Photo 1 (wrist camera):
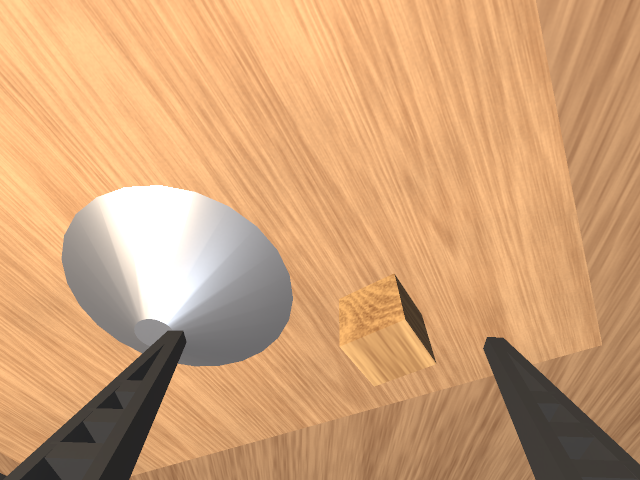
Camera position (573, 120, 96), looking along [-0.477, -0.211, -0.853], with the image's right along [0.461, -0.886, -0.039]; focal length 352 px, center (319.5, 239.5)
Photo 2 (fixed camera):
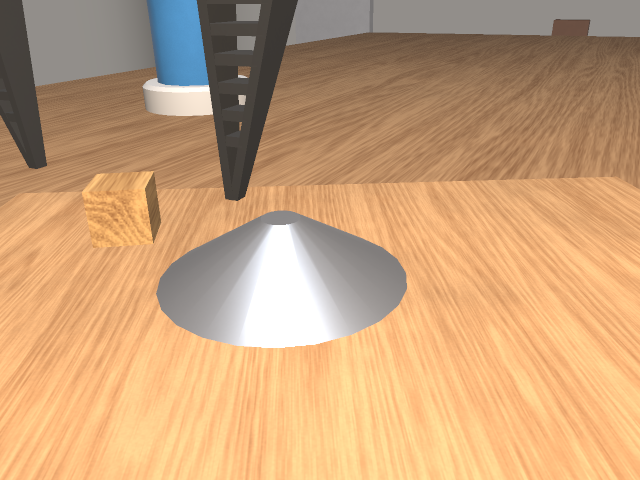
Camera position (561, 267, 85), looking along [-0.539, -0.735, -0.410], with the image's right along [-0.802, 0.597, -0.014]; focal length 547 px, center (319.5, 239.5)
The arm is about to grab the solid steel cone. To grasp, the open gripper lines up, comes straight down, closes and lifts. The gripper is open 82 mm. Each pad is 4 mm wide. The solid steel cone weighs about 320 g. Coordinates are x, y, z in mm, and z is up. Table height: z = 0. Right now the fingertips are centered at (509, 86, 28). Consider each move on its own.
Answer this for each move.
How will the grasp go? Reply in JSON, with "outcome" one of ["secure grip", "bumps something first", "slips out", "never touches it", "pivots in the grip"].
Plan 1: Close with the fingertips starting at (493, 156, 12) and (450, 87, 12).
{"outcome": "slips out"}
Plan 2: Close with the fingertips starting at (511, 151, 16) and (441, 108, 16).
{"outcome": "slips out"}
